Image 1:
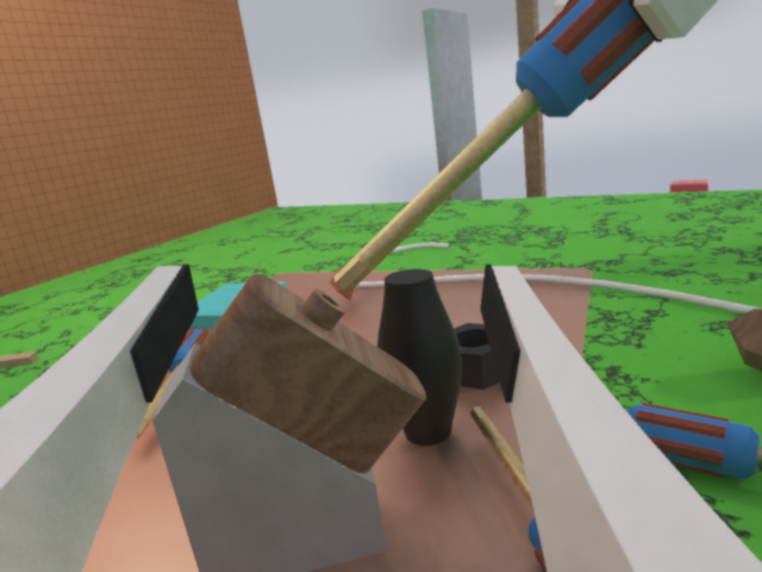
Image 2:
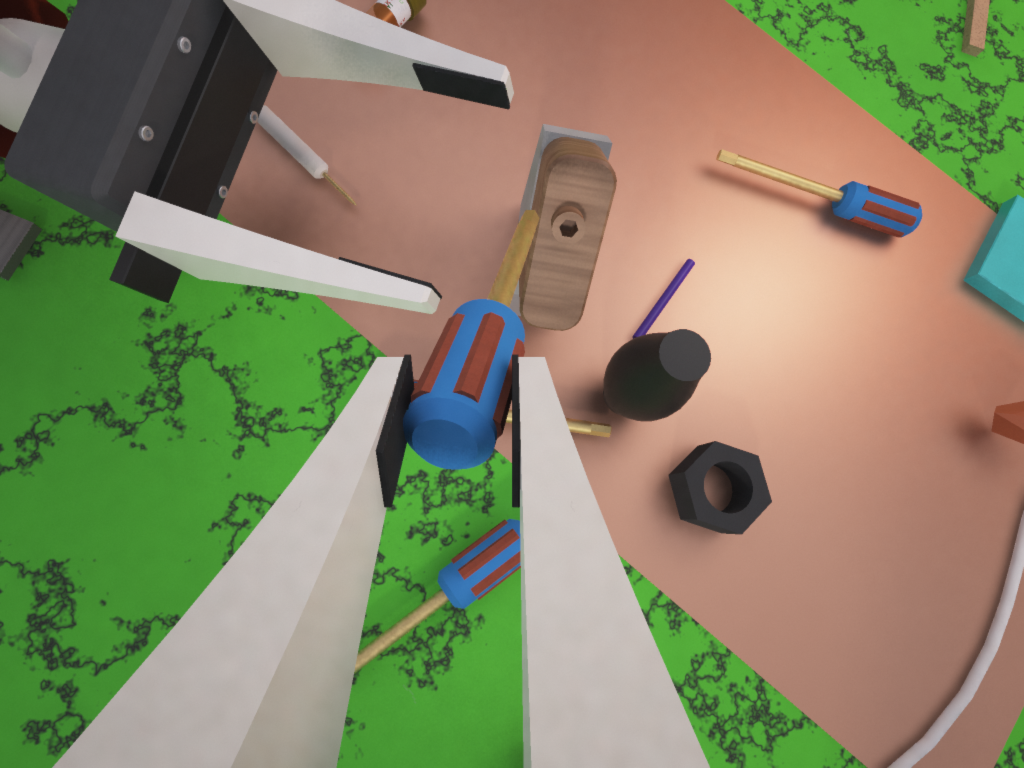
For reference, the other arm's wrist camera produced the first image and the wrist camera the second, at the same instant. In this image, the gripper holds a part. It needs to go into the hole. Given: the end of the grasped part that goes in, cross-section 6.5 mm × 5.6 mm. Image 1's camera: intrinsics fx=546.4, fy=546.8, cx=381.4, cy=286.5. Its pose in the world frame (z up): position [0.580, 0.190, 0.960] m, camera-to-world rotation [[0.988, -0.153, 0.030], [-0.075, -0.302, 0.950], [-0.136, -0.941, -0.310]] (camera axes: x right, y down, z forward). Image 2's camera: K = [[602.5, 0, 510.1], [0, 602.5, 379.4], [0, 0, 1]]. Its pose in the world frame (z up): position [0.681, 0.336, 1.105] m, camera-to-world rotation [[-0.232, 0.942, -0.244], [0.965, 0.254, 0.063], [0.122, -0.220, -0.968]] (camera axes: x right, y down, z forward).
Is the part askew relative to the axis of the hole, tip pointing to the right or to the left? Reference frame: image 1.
left

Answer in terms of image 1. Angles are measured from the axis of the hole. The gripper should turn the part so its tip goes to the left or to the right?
So the tip goes to the right.

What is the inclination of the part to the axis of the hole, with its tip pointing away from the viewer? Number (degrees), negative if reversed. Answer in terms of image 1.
6.8

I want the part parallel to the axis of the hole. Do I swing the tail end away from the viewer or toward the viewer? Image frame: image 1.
away

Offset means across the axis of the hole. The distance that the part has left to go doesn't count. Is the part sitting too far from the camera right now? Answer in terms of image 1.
No

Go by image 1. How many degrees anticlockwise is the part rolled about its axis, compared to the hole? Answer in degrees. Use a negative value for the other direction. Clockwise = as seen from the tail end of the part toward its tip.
9.9

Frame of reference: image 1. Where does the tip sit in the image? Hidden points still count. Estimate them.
(340, 285)

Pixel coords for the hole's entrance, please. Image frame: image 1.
(330, 300)

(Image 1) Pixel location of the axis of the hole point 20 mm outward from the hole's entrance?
(367, 250)

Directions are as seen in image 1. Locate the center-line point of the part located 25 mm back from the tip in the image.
(402, 226)

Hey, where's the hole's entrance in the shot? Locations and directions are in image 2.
(568, 228)

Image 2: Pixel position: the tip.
(530, 217)

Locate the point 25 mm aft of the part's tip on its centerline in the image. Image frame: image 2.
(519, 247)

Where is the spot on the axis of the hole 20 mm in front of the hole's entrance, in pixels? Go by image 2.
(573, 247)

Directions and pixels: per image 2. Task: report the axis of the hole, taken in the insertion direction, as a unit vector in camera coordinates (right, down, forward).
[0.00, -0.53, 0.85]

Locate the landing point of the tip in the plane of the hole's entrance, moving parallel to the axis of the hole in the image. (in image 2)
(529, 210)

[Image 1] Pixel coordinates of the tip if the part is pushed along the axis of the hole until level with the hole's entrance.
(323, 308)

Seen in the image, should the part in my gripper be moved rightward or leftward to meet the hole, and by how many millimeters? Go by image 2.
Rightward, 12.8 mm
